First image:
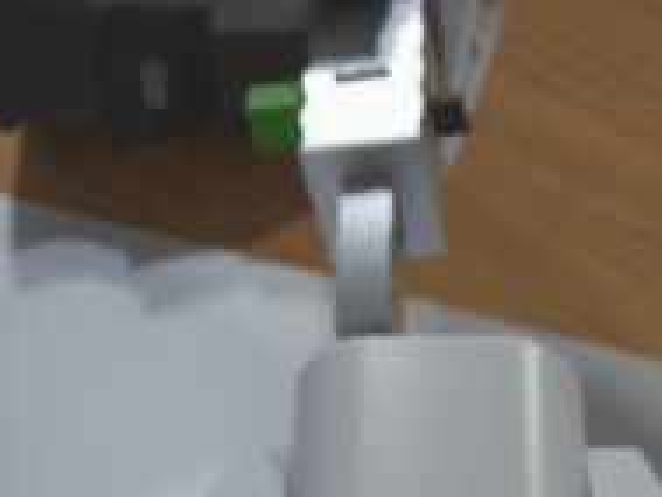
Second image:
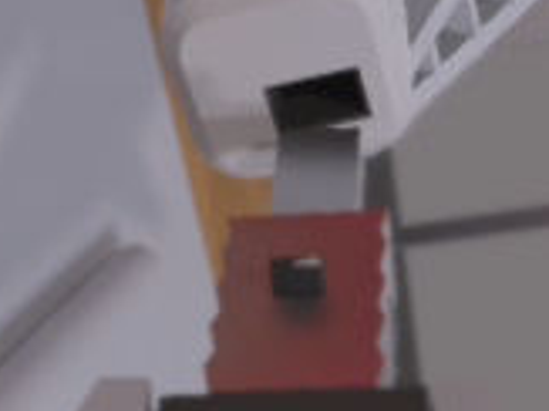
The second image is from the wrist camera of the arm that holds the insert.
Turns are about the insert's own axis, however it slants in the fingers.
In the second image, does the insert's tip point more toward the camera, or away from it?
Away
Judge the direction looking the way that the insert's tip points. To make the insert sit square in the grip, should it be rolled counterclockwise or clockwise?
Clockwise
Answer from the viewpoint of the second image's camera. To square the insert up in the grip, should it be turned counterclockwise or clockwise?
Clockwise
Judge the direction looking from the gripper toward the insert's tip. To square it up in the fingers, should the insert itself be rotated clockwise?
Yes
